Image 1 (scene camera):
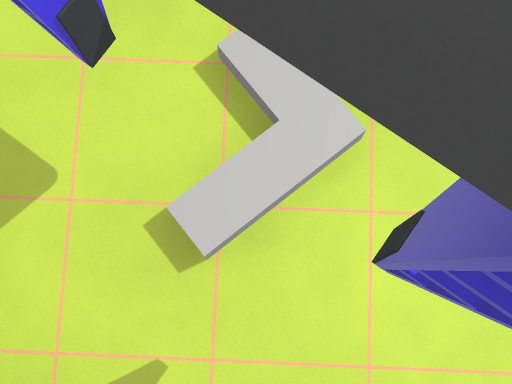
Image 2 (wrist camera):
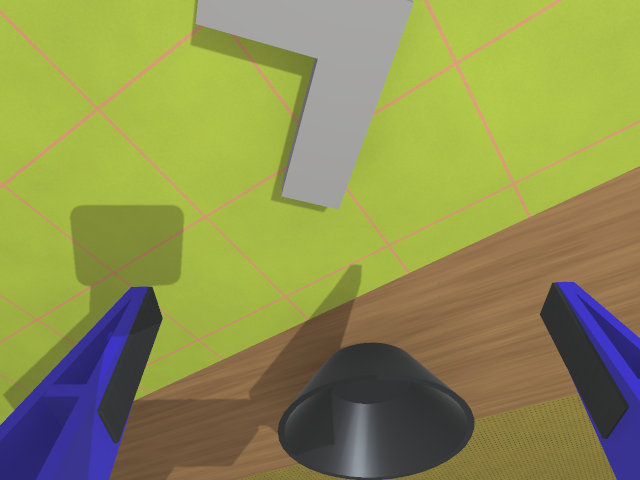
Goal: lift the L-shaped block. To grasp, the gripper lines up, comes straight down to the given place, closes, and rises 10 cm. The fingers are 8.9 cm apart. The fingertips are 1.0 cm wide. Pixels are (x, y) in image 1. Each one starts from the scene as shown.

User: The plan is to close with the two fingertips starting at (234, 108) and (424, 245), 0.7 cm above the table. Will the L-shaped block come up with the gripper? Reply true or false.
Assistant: true

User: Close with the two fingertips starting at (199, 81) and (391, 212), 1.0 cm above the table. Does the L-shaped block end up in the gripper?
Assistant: Yes.

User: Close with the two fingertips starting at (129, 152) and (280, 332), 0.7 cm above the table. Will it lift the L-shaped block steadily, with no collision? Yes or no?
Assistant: Yes
